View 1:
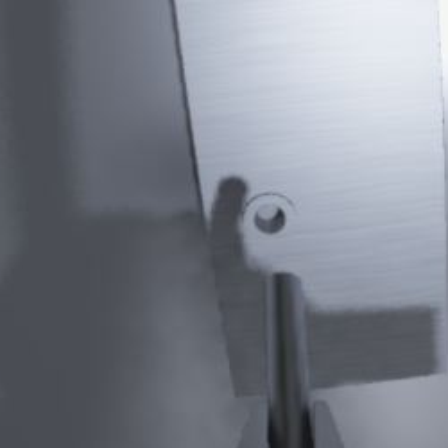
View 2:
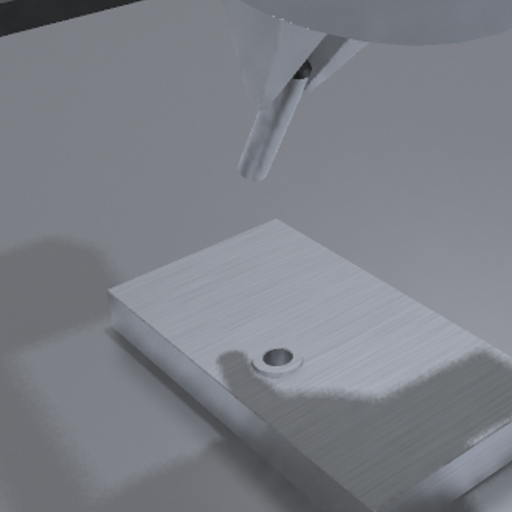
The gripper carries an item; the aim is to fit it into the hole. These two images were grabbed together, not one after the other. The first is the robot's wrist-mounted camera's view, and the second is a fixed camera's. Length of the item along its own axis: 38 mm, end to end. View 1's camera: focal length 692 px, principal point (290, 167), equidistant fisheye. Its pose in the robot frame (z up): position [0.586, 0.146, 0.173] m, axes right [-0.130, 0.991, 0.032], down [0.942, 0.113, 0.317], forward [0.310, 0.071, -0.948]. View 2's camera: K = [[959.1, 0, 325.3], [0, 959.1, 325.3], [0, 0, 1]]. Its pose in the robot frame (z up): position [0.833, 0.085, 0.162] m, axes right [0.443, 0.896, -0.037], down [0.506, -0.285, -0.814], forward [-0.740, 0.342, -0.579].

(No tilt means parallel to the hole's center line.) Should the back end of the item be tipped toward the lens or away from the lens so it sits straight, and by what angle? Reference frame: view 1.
Toward the lens, 34°
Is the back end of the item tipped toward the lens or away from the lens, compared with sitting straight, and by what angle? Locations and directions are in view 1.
Away from the lens, 34°
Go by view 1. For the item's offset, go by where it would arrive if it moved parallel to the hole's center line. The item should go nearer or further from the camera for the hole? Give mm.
Further, 8.6 mm.
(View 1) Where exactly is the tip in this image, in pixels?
(282, 277)
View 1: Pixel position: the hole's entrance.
(270, 219)
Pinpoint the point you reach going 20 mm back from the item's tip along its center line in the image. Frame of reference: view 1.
(287, 381)
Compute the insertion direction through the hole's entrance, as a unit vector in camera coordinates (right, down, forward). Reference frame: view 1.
[-0.03, -0.32, 0.95]
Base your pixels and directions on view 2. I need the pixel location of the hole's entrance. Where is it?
(277, 356)
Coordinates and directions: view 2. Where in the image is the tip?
(252, 171)
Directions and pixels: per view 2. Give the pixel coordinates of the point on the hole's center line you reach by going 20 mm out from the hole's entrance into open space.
(272, 290)
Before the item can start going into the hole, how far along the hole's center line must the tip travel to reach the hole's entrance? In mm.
47.7 mm
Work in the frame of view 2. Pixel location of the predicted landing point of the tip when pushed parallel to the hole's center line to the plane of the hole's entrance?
(267, 337)
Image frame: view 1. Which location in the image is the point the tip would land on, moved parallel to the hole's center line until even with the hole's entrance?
(278, 186)
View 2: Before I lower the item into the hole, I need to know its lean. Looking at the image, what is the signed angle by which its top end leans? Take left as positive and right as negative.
-16°
